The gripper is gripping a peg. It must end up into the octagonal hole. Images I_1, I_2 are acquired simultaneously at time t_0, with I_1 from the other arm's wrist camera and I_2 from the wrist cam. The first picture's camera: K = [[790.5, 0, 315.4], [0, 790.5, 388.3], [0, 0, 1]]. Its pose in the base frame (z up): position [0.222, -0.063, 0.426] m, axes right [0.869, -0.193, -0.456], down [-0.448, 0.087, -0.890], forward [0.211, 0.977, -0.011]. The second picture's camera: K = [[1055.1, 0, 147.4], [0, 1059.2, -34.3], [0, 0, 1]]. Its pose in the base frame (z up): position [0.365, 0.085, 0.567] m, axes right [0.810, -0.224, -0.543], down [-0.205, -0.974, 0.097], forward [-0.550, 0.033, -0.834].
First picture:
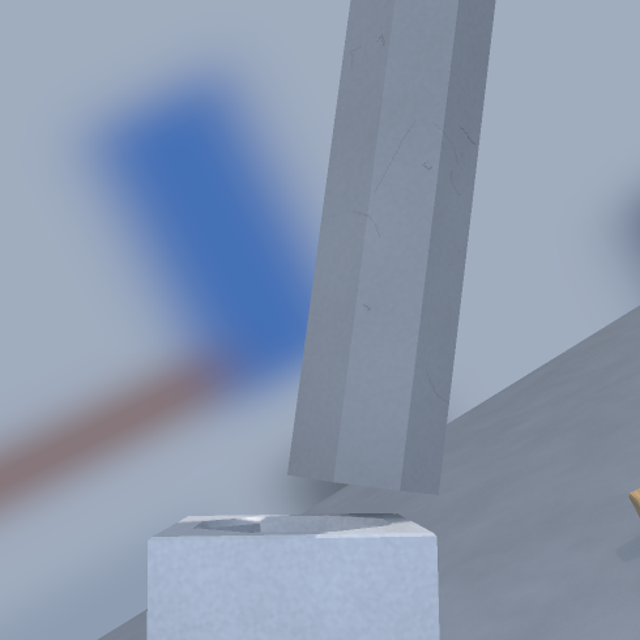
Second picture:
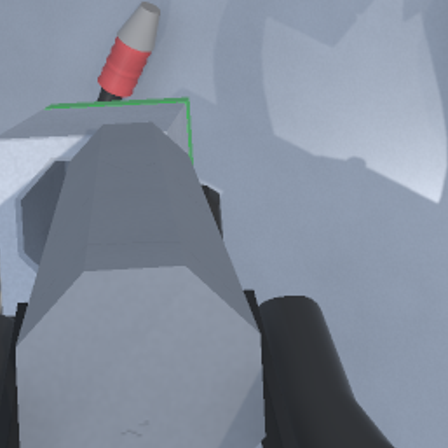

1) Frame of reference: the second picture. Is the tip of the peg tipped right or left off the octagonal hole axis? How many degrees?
8° left
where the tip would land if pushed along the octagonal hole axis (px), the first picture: (361, 517)
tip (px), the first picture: (360, 484)
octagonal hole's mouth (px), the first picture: (292, 523)
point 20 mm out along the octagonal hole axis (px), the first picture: (291, 379)
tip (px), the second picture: (130, 183)
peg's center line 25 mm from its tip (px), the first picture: (380, 321)
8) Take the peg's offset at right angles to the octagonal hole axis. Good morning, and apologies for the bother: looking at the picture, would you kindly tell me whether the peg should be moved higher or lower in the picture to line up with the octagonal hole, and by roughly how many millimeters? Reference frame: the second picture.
Lower, by 9 mm
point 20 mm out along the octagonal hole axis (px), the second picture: (63, 252)
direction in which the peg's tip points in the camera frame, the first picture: [-0.13, 0.99, -0.09]
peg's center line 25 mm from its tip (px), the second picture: (131, 212)
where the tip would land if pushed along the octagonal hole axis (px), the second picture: (133, 177)
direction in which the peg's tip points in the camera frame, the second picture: [-0.03, 0.02, 1.00]
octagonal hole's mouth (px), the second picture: (83, 225)
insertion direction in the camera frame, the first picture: [0.01, 1.00, -0.09]
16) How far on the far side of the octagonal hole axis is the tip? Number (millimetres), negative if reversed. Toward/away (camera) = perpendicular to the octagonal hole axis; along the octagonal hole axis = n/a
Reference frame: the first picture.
+9
